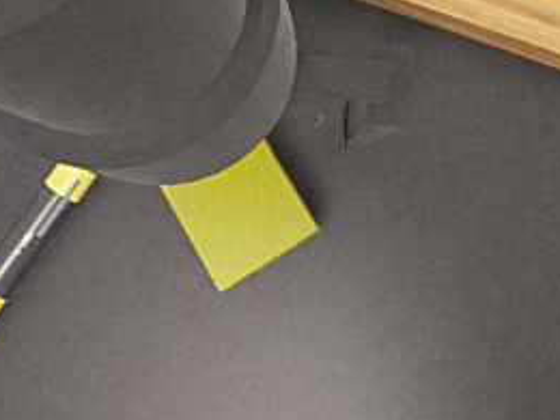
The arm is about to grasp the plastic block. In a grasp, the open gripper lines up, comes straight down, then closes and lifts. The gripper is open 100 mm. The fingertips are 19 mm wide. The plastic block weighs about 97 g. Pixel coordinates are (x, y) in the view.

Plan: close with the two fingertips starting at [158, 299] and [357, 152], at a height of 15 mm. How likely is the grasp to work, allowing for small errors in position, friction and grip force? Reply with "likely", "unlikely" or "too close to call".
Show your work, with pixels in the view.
Way in: clear.
The fingers overlap it by 26 mm from their tips.
Width at the pads: 43 mm
Once gripped, the pads press on it head-on.
Weight: about 97 g
Center of mass: [235, 193], 16 mm horizontally from the middle of where it's gripped
The pads can hold that.
Answer: likely
